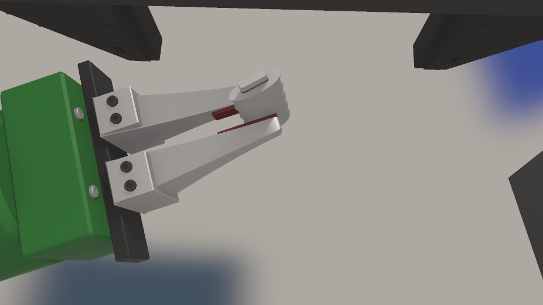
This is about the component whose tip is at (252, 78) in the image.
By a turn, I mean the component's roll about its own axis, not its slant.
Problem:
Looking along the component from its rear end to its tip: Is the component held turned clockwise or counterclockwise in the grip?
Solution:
Clockwise

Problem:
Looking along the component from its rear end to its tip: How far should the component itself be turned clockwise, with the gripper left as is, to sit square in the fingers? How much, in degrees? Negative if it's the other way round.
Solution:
-10

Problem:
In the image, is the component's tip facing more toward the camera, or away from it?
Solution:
Toward

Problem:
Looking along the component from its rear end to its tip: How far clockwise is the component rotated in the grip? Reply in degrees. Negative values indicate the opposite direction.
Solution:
10

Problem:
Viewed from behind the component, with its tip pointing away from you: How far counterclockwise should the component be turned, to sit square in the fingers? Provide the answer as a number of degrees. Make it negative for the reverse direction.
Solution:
10
